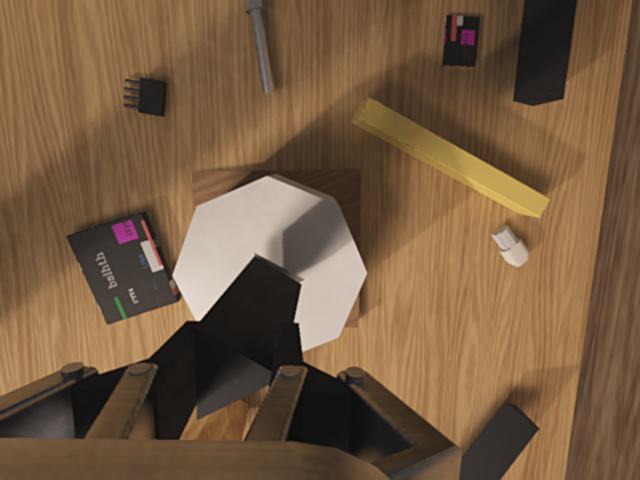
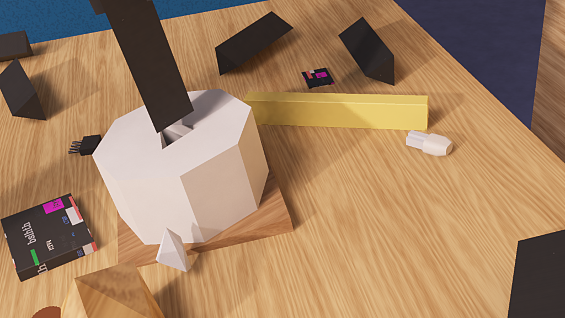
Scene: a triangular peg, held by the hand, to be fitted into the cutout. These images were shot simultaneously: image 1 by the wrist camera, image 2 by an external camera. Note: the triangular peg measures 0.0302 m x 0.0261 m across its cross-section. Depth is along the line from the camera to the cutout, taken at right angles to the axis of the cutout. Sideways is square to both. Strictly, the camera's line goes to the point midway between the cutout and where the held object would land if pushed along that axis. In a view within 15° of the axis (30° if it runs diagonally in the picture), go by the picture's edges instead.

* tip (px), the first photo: (270, 283)
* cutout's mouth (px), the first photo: (272, 280)
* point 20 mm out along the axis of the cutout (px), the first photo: (268, 291)
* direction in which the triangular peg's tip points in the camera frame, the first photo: [0.01, -0.18, 0.98]
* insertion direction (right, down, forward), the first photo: [-0.02, -0.19, 0.98]
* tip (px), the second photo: (169, 118)
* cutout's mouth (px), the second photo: (174, 133)
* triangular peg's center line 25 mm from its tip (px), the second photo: (155, 86)
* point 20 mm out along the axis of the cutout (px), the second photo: (164, 107)
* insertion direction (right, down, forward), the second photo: [0.21, 0.80, 0.57]
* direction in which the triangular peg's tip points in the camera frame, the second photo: [0.24, 0.79, 0.56]
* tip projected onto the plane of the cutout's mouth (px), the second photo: (173, 131)
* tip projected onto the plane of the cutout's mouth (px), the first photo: (272, 277)

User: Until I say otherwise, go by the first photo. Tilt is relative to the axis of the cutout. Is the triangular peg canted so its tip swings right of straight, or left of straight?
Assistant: Right

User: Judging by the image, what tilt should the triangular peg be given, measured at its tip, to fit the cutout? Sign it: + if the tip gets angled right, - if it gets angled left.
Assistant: -2°

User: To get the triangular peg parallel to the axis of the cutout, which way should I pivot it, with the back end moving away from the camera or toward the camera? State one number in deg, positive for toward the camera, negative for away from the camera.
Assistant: 0

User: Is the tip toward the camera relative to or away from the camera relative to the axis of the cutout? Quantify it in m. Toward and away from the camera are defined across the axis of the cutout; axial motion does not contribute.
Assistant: toward, 0.0014 m
